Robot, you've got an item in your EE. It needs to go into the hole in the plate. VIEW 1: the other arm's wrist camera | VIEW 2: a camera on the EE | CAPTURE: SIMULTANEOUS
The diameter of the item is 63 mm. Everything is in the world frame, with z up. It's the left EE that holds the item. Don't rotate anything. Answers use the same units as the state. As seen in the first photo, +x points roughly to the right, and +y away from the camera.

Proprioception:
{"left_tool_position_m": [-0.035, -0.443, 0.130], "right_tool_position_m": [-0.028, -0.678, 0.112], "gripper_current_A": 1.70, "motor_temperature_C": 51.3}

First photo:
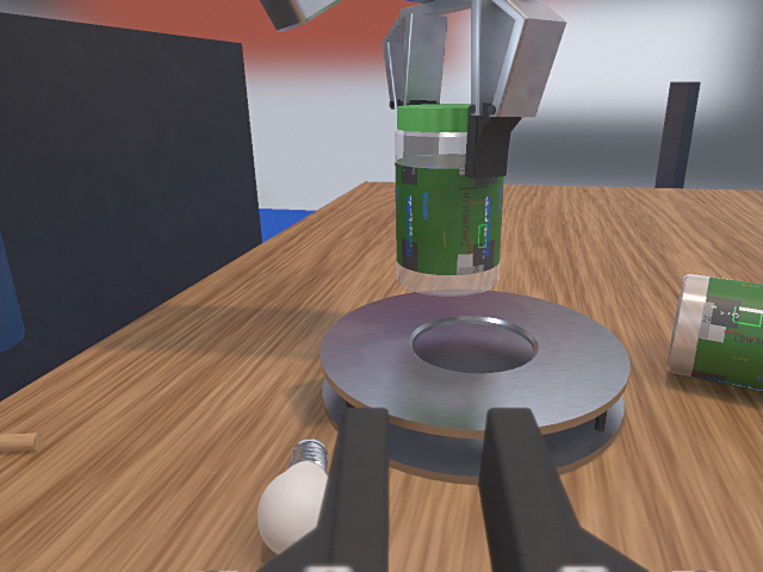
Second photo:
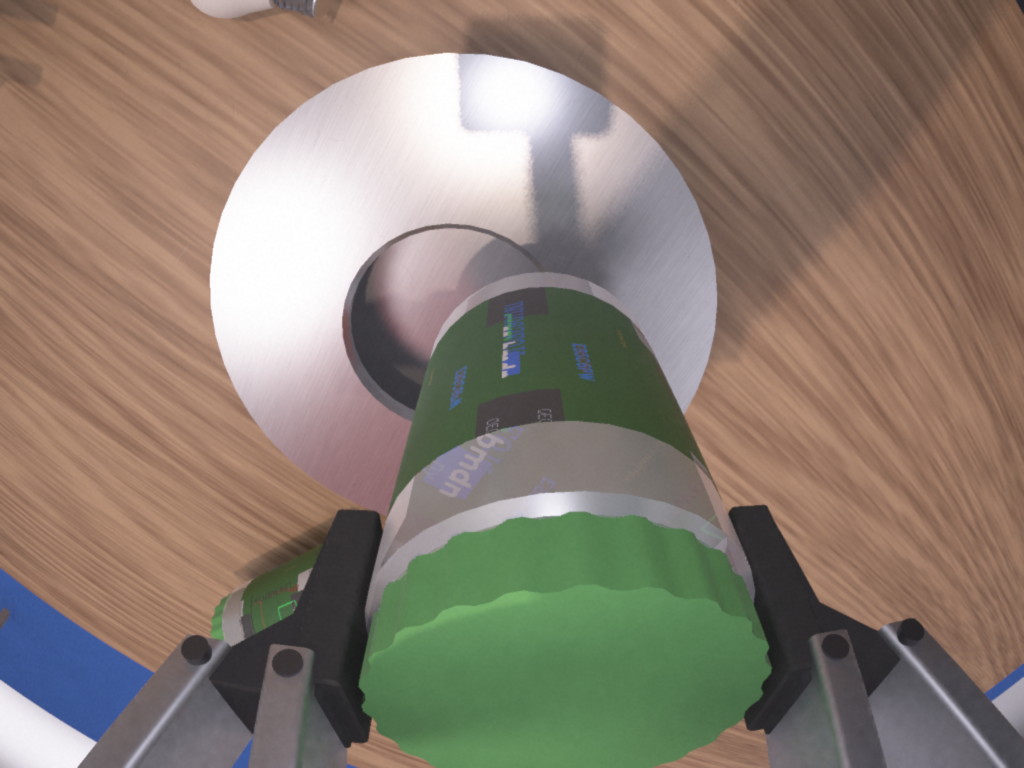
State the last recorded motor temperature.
51.3 C

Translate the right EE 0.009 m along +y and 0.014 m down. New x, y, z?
[-0.028, -0.669, 0.098]
